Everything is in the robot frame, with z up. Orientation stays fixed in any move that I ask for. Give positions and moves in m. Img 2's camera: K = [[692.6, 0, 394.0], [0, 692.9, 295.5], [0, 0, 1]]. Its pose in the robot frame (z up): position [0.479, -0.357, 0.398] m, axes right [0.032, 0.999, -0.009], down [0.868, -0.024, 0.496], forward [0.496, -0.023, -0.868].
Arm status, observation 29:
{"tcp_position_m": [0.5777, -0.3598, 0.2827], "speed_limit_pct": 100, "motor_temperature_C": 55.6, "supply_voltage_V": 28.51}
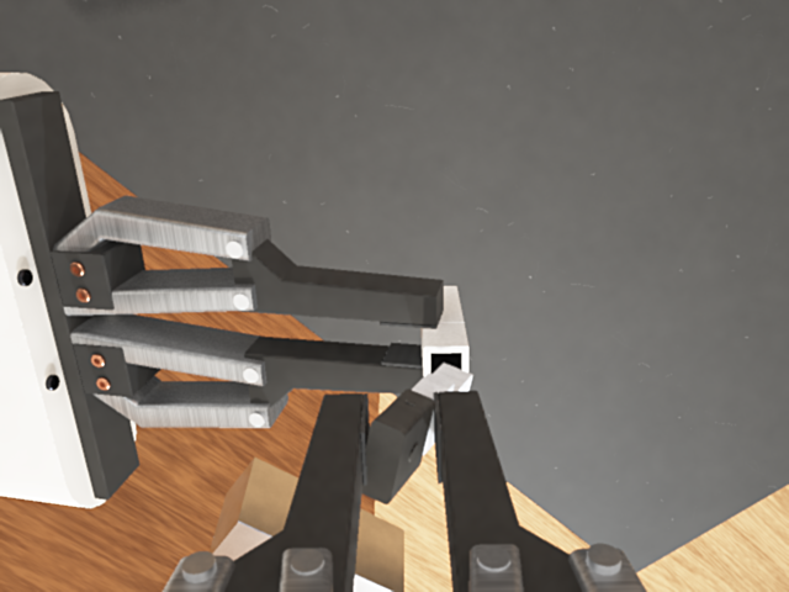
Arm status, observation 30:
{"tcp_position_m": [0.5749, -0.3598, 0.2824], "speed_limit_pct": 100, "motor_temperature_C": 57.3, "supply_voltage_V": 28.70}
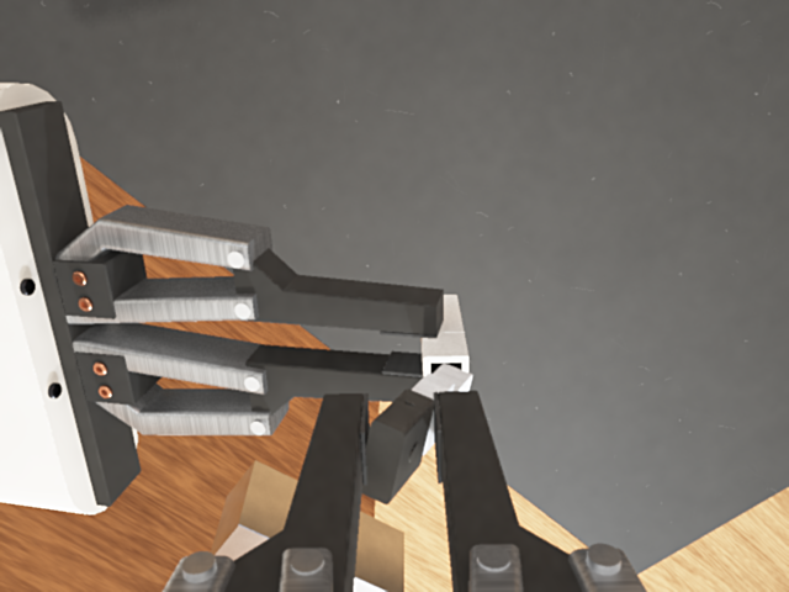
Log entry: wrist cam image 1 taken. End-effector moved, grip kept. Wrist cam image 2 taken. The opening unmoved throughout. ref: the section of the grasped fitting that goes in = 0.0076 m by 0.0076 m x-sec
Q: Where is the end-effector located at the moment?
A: [0.5749, -0.3598, 0.2824]
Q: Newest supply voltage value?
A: 28.70 V
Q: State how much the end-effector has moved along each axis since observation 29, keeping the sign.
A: [-0.0028, 0.0000, -0.0003]
